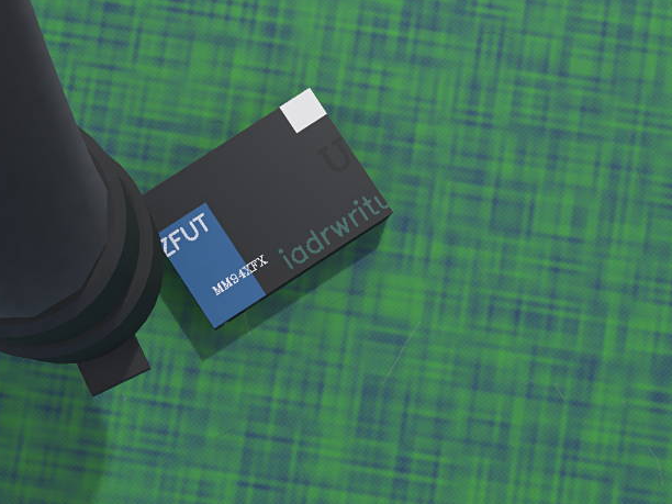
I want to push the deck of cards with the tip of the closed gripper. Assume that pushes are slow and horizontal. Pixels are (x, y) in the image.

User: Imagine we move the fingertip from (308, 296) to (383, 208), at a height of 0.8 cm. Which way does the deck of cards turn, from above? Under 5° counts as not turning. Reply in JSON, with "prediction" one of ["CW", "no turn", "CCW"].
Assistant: {"prediction": "CCW"}
